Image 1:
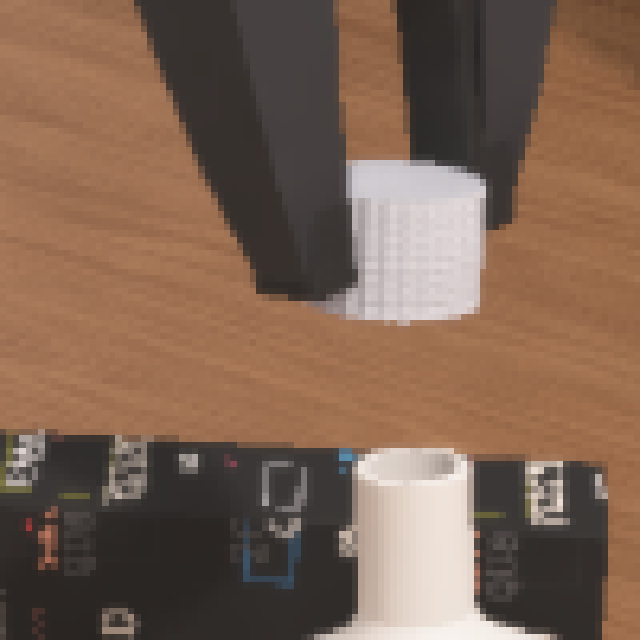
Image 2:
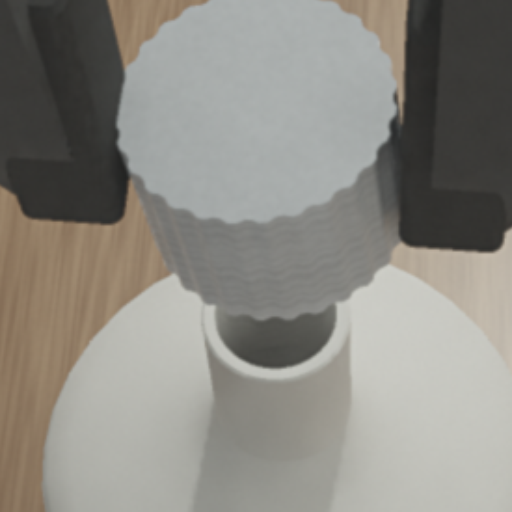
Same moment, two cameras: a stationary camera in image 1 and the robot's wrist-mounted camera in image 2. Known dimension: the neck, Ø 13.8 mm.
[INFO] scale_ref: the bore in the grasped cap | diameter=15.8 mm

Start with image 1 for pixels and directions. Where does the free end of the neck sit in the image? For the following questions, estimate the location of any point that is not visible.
(412, 465)

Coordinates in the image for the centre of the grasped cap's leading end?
(390, 298)

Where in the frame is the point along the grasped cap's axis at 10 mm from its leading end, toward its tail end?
(393, 215)

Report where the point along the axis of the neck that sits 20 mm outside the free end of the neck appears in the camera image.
(405, 304)

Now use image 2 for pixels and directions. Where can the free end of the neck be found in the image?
(275, 314)

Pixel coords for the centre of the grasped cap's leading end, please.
(280, 206)

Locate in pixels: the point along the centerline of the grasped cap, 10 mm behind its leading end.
(262, 134)

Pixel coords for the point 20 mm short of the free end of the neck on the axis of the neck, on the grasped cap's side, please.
(265, 198)

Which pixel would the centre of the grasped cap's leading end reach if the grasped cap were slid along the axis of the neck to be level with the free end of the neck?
(289, 326)

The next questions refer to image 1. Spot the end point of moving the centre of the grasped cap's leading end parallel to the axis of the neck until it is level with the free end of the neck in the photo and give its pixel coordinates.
(396, 467)

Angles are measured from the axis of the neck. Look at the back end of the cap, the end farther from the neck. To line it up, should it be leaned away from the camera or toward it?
Toward it

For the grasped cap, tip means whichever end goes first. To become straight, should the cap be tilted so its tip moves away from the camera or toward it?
It should be tilted so its tip moves away from the camera.

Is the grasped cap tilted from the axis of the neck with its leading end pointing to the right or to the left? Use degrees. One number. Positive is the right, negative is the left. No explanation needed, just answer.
-4

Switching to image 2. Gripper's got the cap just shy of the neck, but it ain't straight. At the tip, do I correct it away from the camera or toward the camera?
Away

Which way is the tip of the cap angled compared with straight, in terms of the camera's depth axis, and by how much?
Toward the camera, 2°
